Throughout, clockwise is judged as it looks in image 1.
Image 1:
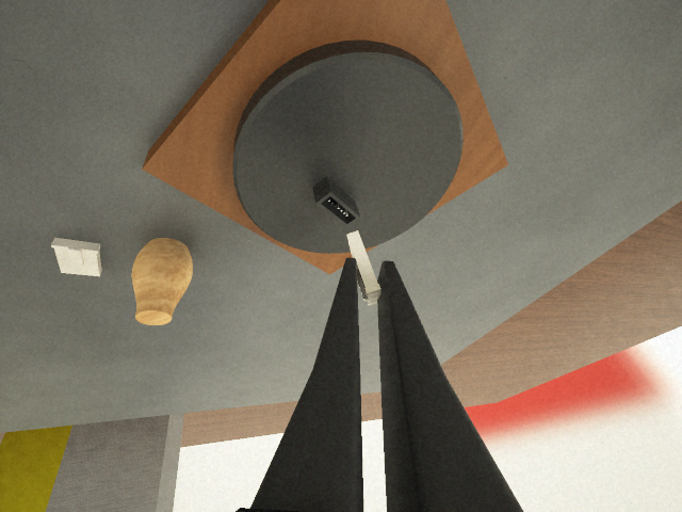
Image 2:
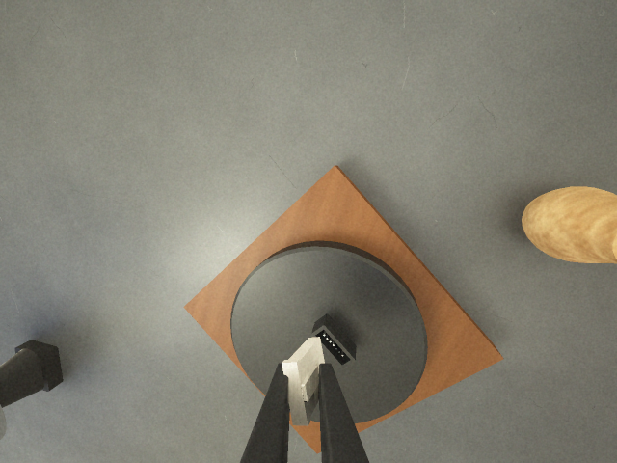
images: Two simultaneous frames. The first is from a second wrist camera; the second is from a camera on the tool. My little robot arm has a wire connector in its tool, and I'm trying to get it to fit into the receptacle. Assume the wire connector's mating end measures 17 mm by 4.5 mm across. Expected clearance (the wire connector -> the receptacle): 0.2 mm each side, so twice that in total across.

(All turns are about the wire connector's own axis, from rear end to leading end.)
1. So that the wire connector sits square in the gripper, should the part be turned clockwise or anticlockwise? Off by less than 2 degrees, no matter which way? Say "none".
clockwise

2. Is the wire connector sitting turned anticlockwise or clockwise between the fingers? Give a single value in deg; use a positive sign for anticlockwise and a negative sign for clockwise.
11.4
